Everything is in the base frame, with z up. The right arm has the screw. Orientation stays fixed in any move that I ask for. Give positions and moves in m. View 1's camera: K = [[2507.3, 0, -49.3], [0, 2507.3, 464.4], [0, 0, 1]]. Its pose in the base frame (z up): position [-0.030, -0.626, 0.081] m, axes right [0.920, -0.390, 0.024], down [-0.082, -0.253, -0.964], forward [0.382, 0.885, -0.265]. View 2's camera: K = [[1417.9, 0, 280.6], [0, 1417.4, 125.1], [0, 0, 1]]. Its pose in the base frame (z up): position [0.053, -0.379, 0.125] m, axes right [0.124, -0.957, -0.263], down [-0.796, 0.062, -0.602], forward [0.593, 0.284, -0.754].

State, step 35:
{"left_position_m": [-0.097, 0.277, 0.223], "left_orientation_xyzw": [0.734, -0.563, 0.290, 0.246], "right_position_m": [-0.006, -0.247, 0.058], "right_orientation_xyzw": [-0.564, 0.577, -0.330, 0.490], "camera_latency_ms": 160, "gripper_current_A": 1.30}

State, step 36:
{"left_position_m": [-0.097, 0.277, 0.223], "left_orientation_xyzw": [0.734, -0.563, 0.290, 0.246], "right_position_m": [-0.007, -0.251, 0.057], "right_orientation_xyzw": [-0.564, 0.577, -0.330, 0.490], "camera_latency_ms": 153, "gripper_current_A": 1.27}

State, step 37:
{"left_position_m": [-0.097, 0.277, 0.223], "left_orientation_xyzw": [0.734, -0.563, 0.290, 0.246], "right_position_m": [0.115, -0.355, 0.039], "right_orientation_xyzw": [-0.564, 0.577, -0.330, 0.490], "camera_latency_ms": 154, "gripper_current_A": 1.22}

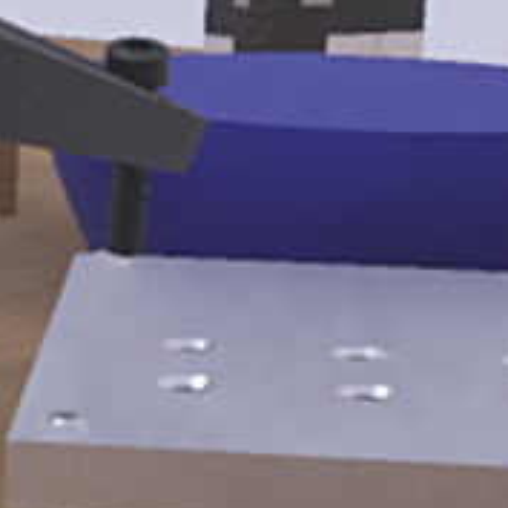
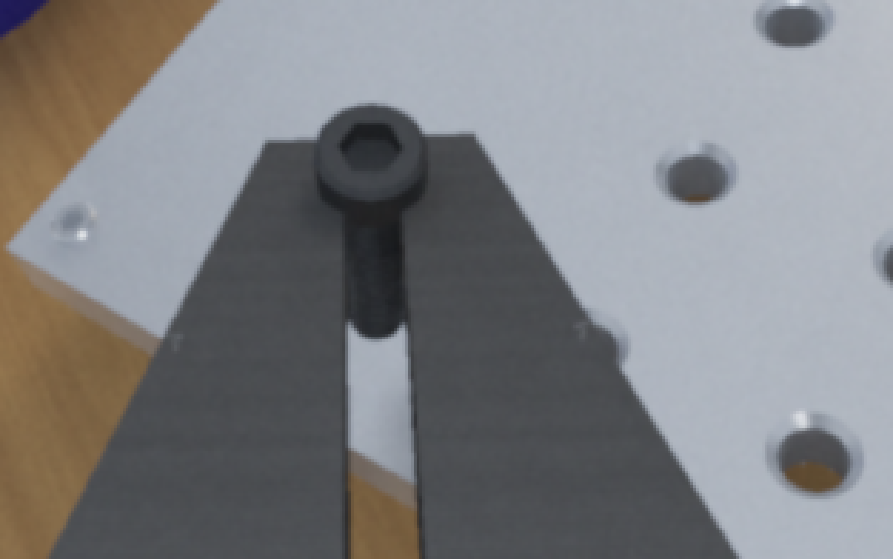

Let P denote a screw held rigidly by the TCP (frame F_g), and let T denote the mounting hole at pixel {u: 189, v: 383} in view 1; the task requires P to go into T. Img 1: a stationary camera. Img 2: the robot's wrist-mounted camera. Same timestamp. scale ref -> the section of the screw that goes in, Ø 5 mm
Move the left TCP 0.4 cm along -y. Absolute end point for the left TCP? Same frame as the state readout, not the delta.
[-0.097, 0.273, 0.223]
